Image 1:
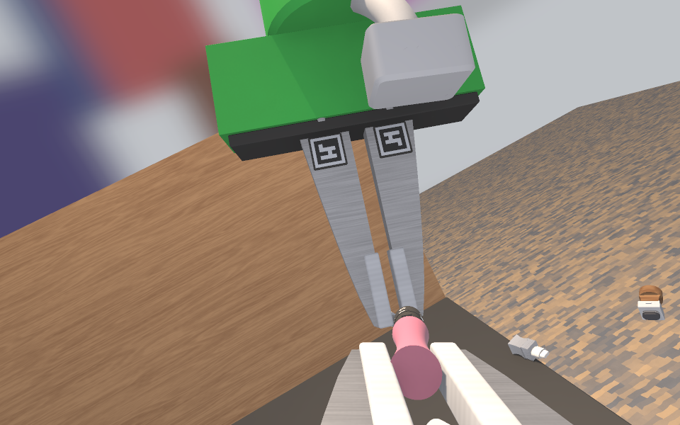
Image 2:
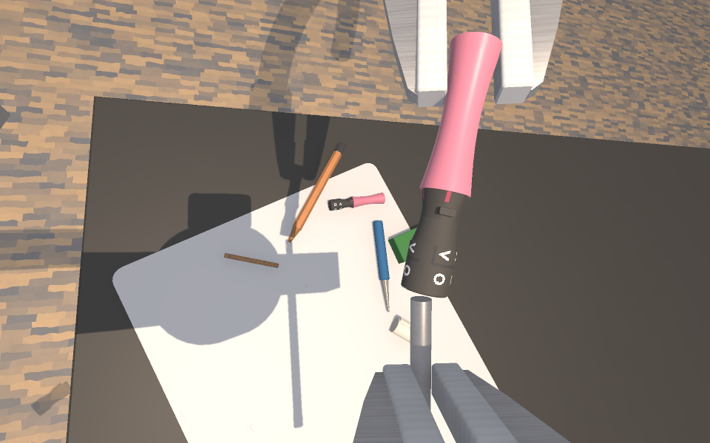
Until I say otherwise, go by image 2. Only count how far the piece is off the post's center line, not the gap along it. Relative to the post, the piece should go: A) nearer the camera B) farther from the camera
B
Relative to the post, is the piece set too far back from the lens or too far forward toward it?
Too far forward toward the lens, 4.4 mm.
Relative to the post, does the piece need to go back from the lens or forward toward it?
Back from the lens, 4.4 mm.
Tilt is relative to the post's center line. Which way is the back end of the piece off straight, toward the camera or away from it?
Away from the camera, by 5°.
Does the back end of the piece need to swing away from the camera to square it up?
No
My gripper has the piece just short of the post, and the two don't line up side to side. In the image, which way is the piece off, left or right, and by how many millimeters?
Right, 0.6 mm
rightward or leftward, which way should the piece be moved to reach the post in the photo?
leftward
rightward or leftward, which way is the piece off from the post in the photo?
rightward
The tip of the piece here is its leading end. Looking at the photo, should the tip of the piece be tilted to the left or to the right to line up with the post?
To the right.
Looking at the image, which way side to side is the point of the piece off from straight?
Left
